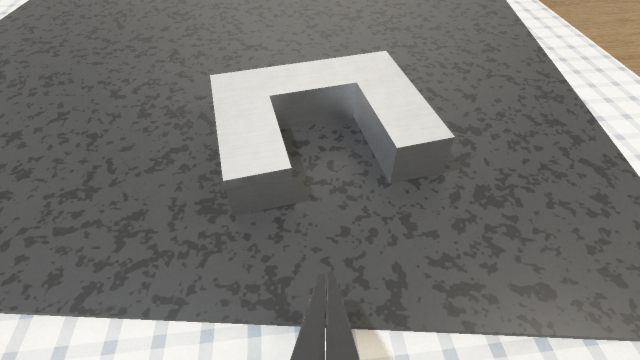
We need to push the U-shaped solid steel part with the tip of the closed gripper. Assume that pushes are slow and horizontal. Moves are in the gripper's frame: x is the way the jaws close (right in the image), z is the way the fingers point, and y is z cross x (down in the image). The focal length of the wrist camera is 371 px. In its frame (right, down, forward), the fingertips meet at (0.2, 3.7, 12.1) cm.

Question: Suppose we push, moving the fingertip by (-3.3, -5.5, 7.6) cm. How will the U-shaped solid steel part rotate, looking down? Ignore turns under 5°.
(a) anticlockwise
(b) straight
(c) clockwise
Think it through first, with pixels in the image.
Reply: The push goes from (326, 294) to (265, 117).
In the image, it goes mostly up.
The center of mass is at (317, 114).
The push's line passes left of the center of mass.
Pushing up, left of the center of mass, turns it clockwise.
Answer: c
